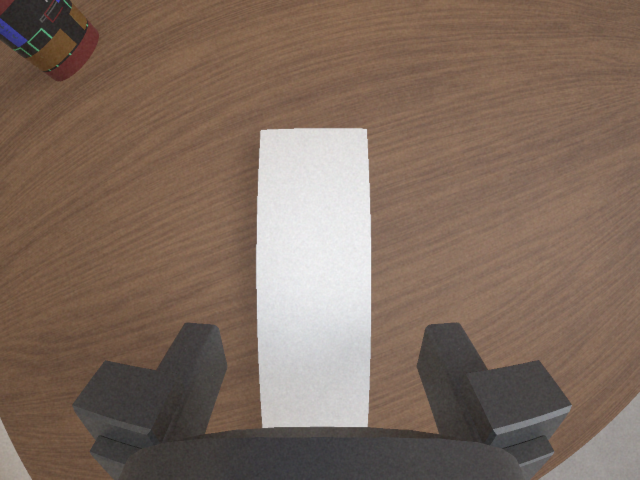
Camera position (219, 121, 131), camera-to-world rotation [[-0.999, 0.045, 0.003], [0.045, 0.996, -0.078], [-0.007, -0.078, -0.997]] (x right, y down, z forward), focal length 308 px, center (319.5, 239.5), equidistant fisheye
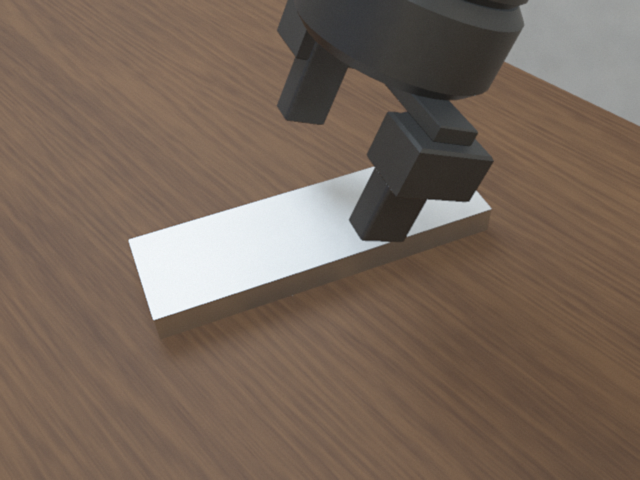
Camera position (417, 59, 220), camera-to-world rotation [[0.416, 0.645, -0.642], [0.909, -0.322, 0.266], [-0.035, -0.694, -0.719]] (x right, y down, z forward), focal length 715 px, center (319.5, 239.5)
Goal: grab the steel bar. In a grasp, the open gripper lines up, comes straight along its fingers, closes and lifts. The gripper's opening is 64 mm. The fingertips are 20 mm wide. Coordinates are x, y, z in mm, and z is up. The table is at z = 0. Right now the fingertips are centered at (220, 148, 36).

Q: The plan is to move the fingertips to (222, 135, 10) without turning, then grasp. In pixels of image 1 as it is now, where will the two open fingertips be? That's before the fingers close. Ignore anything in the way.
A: (236, 299) and (396, 299)

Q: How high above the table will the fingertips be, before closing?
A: 10 mm

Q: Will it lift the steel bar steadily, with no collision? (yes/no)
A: yes

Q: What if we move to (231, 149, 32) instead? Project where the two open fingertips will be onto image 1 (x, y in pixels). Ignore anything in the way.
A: (197, 346) and (385, 350)

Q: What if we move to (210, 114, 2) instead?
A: (265, 247) and (414, 247)
